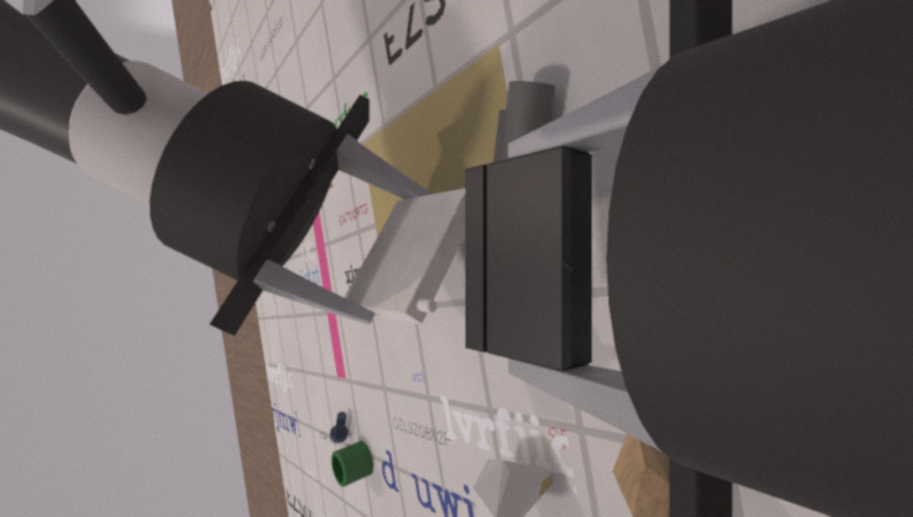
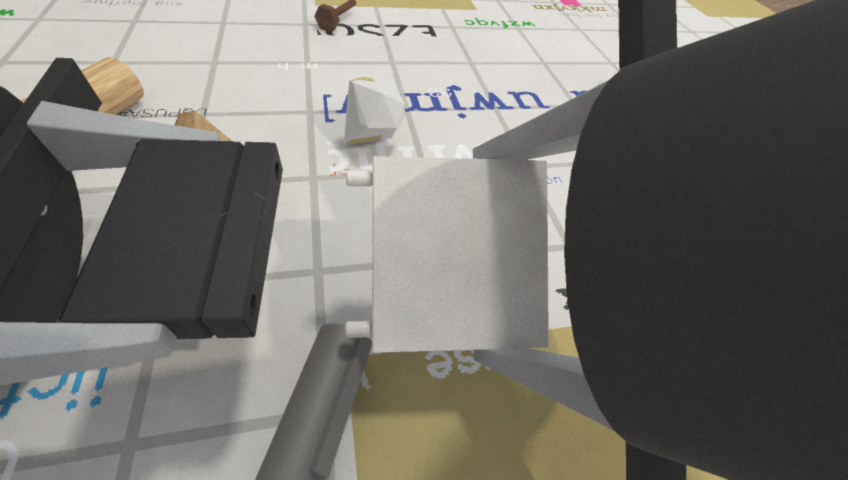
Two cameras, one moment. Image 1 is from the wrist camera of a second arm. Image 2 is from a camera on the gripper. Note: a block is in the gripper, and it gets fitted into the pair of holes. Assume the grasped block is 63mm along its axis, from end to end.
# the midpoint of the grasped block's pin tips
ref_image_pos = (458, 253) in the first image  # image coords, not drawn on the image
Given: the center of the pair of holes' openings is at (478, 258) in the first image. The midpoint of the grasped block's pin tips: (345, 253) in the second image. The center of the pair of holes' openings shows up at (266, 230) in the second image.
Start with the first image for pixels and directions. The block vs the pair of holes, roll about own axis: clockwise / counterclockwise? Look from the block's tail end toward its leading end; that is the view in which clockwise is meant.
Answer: Counterclockwise
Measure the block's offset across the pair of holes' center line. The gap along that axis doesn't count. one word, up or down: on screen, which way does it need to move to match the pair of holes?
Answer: down
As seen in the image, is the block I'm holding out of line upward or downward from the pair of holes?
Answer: upward
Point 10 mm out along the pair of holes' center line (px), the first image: (459, 258)
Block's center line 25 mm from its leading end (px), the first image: (421, 253)
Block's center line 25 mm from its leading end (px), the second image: (427, 253)
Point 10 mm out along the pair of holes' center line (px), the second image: (302, 231)
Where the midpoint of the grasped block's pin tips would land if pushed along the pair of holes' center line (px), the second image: (272, 253)
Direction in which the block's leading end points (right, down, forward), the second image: [-0.99, 0.00, -0.11]
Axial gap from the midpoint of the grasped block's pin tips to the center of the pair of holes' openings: 22 mm
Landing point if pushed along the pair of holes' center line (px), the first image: (498, 252)
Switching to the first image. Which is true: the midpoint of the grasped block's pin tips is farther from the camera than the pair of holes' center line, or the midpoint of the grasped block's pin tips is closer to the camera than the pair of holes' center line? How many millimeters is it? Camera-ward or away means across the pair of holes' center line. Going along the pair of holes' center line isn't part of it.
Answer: 9 mm farther
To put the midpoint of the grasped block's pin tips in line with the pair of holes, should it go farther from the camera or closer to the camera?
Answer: Closer
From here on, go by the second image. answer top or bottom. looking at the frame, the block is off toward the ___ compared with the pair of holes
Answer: bottom
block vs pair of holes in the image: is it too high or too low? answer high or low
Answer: low
